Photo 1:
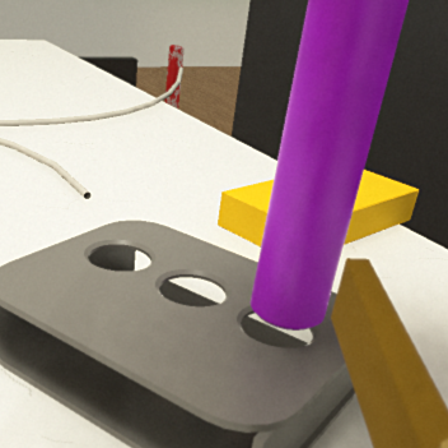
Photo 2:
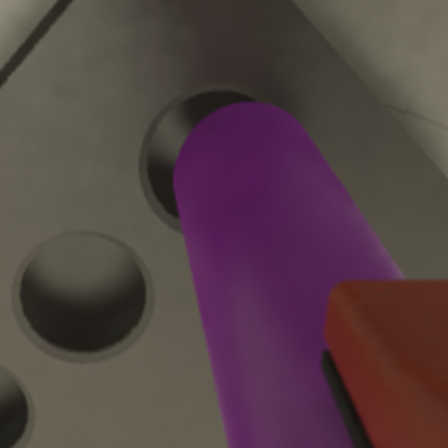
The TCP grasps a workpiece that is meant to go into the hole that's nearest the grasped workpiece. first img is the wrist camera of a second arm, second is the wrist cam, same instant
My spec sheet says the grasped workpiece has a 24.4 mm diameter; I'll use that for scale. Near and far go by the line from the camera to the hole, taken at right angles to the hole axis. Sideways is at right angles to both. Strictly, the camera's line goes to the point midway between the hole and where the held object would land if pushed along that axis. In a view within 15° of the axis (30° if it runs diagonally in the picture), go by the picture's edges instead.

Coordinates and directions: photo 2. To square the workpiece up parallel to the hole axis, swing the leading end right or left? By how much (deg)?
0°
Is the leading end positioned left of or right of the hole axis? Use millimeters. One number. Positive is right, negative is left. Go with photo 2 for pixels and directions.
3.9
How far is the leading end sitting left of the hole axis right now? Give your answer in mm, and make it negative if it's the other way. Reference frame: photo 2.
-3.9
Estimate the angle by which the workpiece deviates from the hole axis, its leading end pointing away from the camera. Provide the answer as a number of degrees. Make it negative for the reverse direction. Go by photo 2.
1
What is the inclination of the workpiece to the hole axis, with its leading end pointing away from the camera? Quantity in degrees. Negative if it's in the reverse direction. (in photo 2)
1
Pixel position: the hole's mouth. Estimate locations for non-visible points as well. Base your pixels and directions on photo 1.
[277, 324]
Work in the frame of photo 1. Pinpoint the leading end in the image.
[286, 313]
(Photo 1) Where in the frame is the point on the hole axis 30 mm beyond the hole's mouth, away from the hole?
[294, 243]
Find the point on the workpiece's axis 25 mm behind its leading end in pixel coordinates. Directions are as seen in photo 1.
[301, 244]
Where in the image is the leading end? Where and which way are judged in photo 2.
[243, 173]
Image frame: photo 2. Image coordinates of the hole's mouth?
[216, 164]
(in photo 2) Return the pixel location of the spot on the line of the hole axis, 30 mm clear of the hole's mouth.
[235, 224]
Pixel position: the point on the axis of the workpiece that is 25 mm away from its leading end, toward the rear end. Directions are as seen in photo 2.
[263, 222]
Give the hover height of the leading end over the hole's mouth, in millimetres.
6.9
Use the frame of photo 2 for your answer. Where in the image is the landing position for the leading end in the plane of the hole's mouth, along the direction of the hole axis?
[238, 161]
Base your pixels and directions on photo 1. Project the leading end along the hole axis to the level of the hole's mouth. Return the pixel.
[282, 330]
